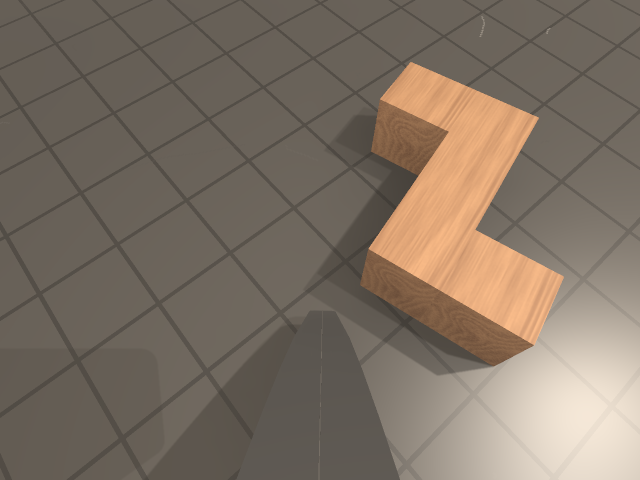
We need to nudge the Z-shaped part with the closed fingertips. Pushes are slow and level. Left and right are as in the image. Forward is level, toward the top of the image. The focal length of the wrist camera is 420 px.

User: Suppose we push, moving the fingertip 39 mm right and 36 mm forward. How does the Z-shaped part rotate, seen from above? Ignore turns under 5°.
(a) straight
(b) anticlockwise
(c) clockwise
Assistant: a

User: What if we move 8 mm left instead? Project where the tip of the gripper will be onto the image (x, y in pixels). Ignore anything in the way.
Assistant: [298, 316]
